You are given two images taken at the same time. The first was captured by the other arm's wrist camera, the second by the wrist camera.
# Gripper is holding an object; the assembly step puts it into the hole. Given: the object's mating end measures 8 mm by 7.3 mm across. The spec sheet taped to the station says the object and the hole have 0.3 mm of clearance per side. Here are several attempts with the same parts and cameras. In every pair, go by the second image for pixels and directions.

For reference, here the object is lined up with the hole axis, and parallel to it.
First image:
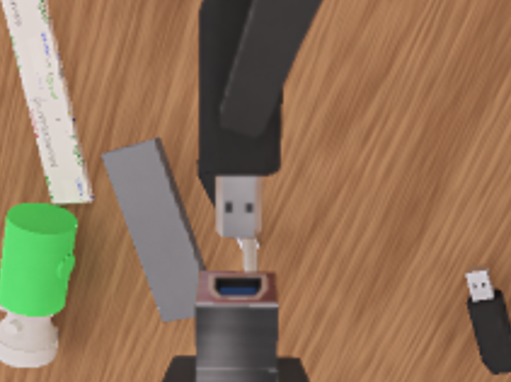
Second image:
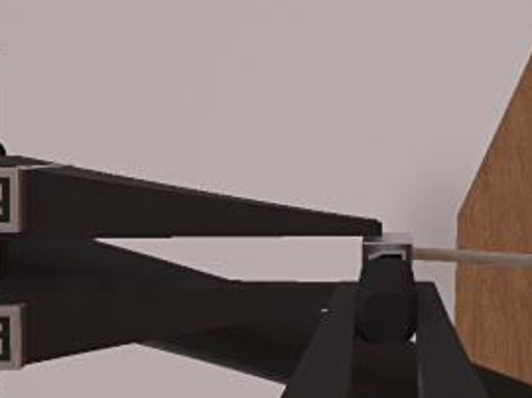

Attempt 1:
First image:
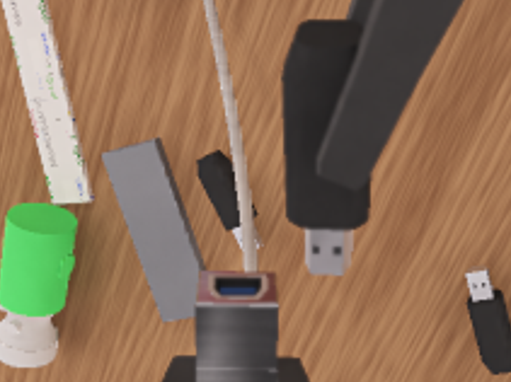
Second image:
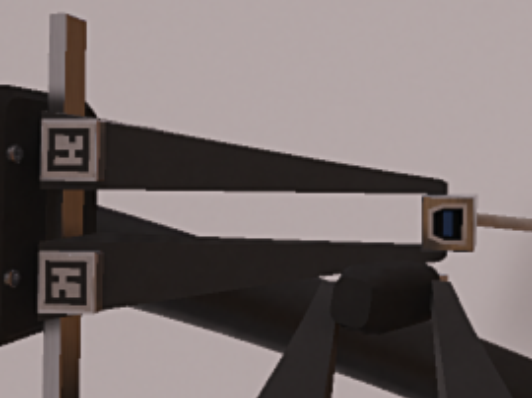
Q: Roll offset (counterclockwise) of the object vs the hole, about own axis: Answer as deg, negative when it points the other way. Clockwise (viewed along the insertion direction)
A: -8
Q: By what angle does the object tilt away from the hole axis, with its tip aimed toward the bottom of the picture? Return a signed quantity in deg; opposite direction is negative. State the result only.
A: 4

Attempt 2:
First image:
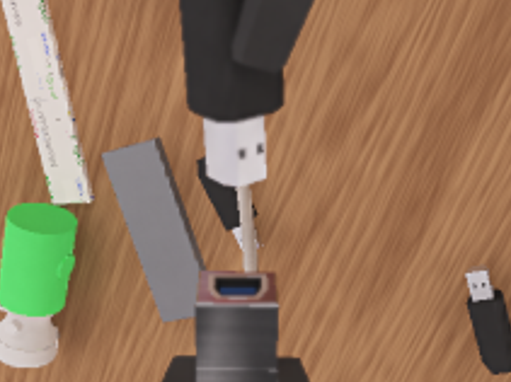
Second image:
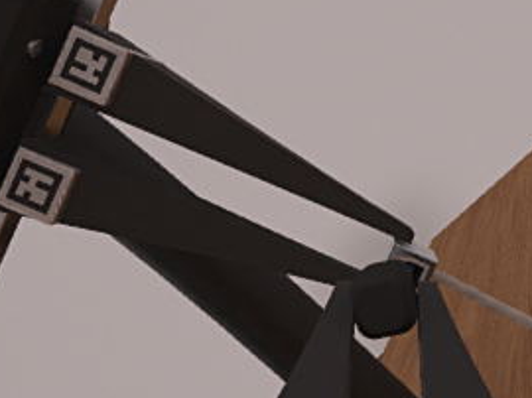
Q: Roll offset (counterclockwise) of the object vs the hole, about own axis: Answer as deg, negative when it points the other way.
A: 36
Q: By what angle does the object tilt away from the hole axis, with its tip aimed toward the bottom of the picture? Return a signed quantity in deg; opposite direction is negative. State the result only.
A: 5

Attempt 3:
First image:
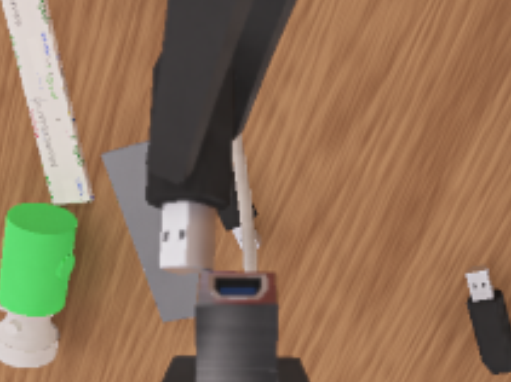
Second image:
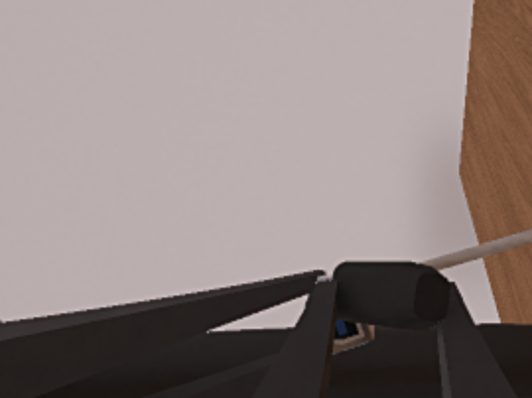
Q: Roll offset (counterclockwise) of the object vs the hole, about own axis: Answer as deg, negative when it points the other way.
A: -34
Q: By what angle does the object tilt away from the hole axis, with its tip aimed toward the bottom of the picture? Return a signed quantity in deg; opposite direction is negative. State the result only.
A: 9

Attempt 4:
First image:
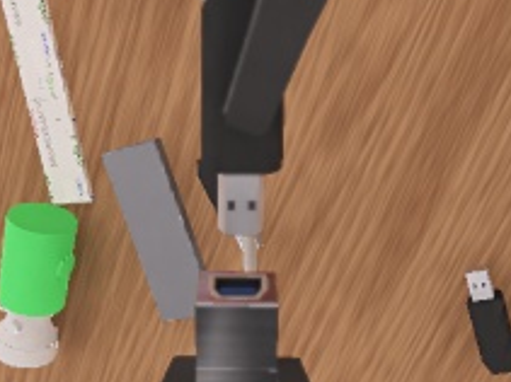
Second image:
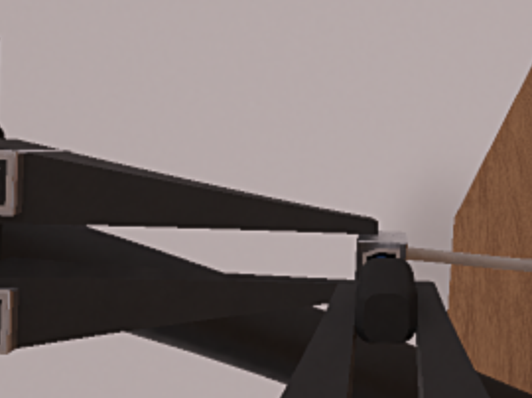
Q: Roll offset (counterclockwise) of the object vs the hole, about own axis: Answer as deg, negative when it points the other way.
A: 2
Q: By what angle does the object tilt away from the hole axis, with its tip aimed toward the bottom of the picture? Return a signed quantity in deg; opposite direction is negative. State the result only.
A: 0

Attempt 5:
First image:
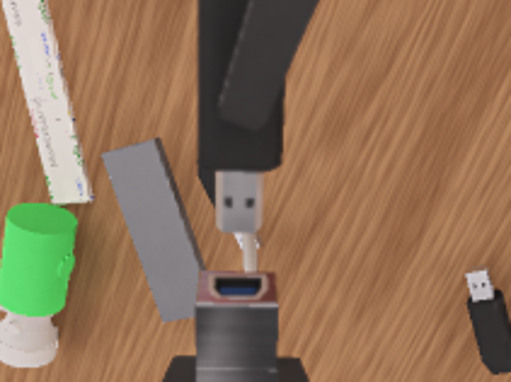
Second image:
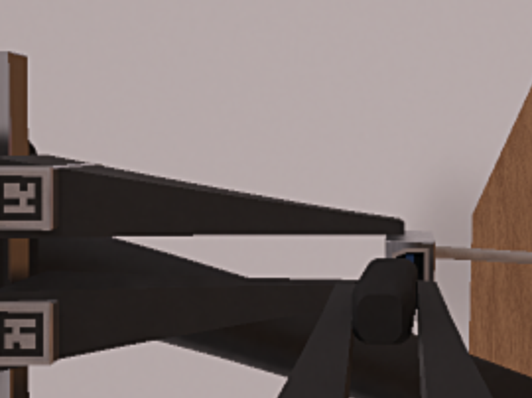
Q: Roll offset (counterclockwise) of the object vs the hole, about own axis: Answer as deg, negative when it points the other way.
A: 0
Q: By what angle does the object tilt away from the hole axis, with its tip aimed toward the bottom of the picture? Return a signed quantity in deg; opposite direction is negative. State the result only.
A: 0
